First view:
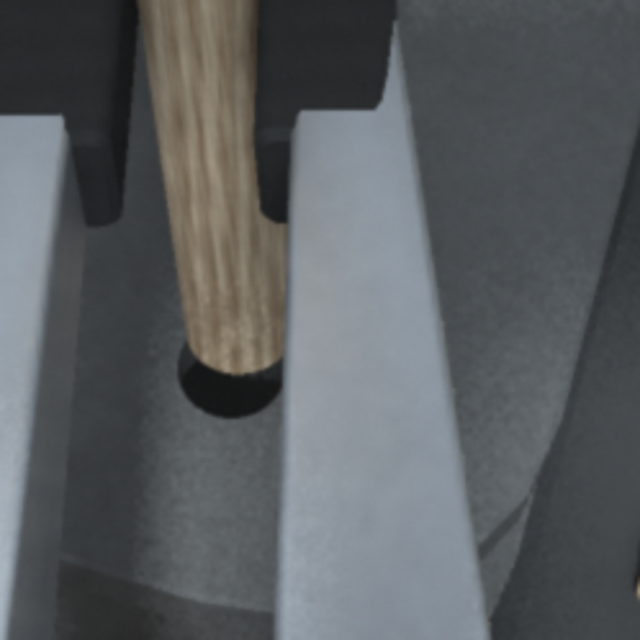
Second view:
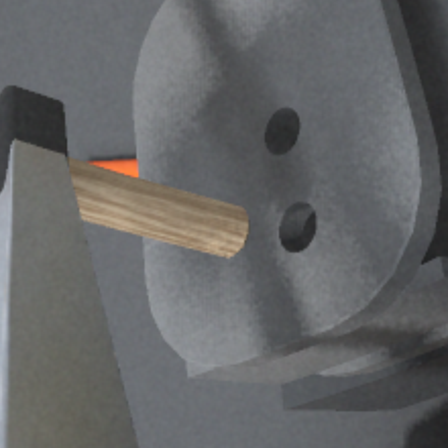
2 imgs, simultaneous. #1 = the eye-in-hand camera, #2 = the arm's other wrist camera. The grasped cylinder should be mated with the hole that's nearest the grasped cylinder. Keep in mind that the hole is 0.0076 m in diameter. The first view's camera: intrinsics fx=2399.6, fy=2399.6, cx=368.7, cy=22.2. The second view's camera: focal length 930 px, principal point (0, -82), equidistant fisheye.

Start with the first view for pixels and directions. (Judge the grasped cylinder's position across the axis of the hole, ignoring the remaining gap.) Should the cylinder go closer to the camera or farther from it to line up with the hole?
Farther

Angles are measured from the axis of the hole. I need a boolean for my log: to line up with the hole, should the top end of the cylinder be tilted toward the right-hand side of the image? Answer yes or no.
yes
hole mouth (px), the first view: (231, 368)
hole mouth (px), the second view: (297, 227)

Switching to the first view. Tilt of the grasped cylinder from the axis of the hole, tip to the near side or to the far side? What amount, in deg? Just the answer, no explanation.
near side, 8.5°

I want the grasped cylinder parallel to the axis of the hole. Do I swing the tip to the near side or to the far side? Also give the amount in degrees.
far side, 8.5°
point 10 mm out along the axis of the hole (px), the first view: (233, 304)
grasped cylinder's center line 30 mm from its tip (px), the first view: (205, 24)
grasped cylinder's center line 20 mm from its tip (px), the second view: (105, 197)
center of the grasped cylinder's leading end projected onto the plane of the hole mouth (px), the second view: (309, 247)
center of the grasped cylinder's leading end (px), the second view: (238, 233)
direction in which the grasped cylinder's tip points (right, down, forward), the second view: [0.91, 0.35, 0.21]
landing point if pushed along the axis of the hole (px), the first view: (238, 423)
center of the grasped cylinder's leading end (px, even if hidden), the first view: (242, 334)
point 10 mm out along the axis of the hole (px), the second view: (248, 216)
